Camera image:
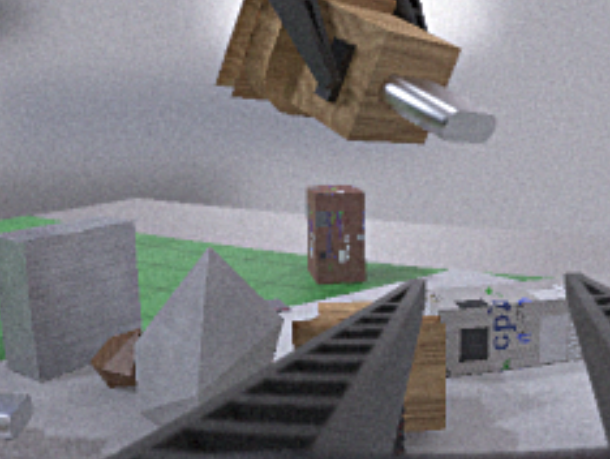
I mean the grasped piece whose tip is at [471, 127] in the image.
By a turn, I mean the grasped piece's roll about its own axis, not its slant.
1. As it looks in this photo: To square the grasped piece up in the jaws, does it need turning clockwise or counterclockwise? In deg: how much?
counterclockwise, 5°
